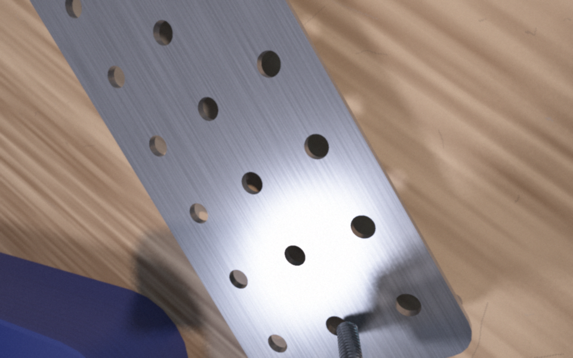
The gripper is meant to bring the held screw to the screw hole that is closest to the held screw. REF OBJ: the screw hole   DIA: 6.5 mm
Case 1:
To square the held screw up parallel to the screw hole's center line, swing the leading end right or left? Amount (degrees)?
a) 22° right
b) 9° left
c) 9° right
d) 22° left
a
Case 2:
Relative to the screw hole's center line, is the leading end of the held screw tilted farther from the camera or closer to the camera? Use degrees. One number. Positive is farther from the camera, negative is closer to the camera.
-1
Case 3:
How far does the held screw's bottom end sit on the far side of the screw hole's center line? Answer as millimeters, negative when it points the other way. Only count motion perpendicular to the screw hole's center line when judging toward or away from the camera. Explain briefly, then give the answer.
Leading end at [347, 329], screw hole at [336, 326]
Gap along the axis ≈ 1.2 mm
Pushed straight in, it lands at [348, 326]
Its miss has a component of 4.8 px closer to the camera
Scale that way ≈ 2.88 px/mm
Offset = 4.8 / 2.88 = 1.7 mm
=> -1.7
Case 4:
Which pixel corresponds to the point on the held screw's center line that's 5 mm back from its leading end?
[349, 344]
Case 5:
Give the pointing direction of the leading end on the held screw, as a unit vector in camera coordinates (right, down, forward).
[0.03, -0.43, 0.90]
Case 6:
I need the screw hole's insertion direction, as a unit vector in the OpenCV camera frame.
[0.39, -0.29, 0.88]
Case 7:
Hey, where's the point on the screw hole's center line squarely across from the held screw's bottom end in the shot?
[335, 328]
